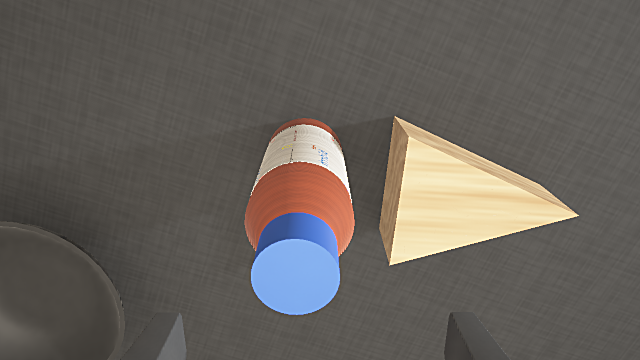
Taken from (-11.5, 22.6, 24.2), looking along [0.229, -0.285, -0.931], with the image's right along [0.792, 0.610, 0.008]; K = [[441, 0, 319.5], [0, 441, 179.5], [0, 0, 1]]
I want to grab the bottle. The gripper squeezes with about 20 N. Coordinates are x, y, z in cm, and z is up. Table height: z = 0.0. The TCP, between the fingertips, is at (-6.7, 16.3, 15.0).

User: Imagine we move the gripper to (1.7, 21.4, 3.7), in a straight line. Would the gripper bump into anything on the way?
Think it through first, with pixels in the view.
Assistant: Path of the gripper's tip: (315, 334) to (507, 197)
Height above the table: 15.0 cm to 3.7 cm
After 3.4 cm, a finger hits the bottle at (265, 299).
Answer: Yes

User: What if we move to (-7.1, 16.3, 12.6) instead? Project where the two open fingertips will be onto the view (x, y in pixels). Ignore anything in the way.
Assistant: (192, 273) and (413, 273)

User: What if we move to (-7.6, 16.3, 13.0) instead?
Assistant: (174, 271) and (404, 271)

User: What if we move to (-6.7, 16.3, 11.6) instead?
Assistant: (212, 264) and (418, 264)

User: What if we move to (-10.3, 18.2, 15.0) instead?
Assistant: (87, 203) and (386, 203)

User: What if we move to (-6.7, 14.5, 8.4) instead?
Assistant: (205, 252) and (371, 252)
